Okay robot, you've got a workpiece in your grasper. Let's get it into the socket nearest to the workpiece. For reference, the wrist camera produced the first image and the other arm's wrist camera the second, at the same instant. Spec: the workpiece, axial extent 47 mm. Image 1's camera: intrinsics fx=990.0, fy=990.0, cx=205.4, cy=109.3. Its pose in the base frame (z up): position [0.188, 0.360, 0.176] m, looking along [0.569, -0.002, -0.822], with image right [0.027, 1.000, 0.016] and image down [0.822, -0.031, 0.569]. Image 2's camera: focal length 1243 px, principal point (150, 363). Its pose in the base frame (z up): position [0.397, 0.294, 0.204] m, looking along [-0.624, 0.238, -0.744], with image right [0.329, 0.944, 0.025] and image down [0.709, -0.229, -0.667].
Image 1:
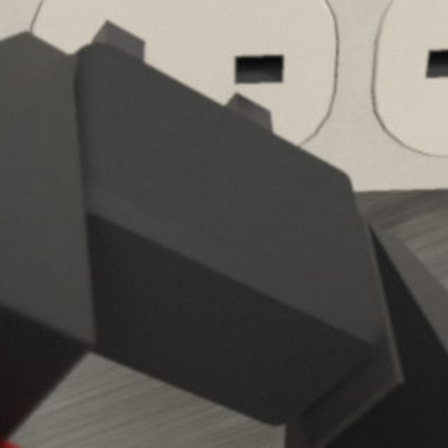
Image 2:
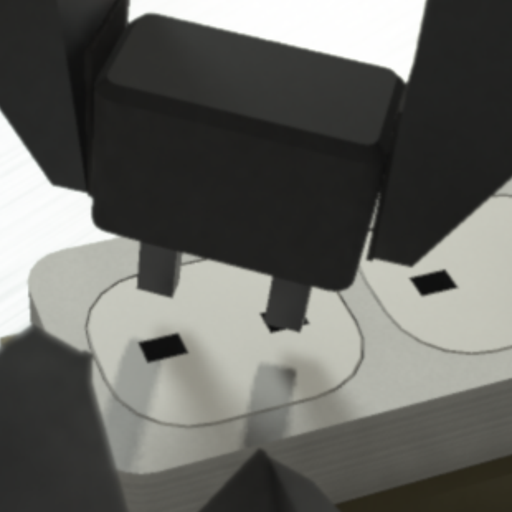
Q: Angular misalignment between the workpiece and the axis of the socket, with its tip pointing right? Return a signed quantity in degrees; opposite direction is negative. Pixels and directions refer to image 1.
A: -1
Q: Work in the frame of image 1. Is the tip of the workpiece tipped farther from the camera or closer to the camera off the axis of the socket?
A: closer
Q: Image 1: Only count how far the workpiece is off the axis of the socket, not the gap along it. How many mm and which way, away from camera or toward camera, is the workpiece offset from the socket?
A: 2.4 mm toward the camera.
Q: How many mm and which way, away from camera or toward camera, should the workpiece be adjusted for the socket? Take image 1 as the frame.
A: 2.4 mm away from the camera.
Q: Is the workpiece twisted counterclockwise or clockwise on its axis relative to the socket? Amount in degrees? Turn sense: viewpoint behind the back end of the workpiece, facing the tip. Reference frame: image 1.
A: 37° clockwise
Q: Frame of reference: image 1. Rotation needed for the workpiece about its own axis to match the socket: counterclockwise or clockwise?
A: counterclockwise
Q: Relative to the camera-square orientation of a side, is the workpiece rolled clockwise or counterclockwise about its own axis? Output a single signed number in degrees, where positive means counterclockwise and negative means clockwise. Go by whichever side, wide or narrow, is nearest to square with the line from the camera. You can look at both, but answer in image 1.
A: -36
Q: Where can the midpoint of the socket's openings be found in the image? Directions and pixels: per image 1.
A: (185, 71)
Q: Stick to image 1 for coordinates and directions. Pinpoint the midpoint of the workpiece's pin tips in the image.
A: (183, 74)
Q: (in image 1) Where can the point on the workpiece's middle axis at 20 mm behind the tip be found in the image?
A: (186, 164)
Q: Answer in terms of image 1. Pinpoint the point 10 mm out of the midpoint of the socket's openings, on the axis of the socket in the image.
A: (185, 110)
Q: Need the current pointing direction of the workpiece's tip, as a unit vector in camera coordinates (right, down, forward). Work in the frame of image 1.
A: [-0.03, -0.60, 0.80]
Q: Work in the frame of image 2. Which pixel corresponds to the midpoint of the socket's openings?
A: (224, 332)
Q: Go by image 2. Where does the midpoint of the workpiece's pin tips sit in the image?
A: (220, 304)
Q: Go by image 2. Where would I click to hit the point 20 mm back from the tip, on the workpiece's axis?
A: (233, 217)
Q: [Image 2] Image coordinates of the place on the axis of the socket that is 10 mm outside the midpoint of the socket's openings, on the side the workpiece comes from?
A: (228, 290)
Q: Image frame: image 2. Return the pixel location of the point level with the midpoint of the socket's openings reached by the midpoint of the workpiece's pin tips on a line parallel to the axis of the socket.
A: (218, 323)
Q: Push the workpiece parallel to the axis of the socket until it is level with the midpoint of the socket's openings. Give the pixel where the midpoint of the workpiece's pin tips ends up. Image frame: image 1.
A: (183, 57)
